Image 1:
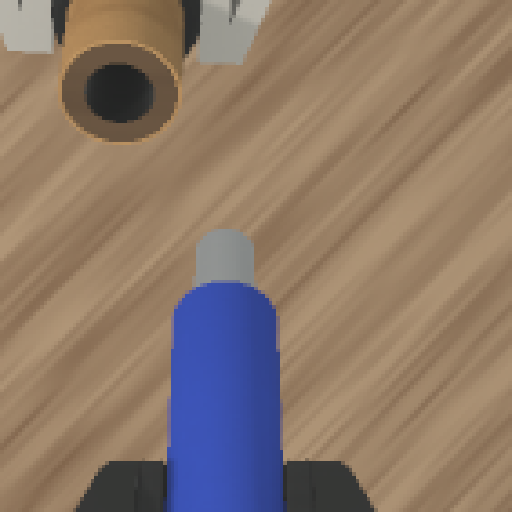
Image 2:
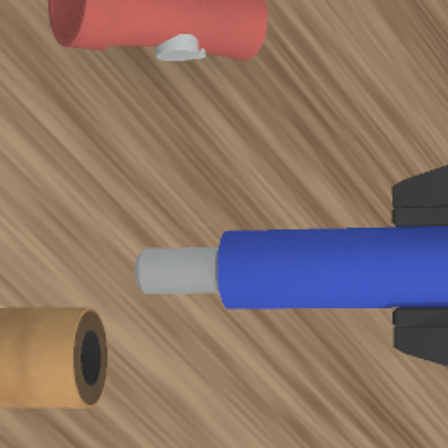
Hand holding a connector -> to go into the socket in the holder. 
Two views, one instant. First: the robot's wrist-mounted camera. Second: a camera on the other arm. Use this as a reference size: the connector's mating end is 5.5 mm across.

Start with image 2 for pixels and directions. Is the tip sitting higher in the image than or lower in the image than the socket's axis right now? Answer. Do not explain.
higher
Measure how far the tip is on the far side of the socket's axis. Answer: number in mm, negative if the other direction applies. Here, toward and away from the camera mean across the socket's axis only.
16.5
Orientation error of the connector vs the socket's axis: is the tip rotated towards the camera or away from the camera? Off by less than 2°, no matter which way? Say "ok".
ok
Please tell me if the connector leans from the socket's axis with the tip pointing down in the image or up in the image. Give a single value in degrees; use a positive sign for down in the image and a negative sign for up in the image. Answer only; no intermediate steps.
0.1
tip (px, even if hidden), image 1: (225, 246)
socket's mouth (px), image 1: (119, 93)
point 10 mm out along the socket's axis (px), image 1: (113, 160)
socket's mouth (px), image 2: (90, 357)
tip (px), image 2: (139, 271)
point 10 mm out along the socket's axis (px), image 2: (181, 357)
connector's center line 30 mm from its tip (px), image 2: (386, 267)
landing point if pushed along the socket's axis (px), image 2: (138, 271)
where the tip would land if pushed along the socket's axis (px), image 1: (225, 245)
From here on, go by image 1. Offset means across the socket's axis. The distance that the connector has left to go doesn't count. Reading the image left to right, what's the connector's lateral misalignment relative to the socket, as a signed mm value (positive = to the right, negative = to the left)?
+10.1 mm
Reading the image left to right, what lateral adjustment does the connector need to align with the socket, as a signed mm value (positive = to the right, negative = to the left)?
-10.1 mm
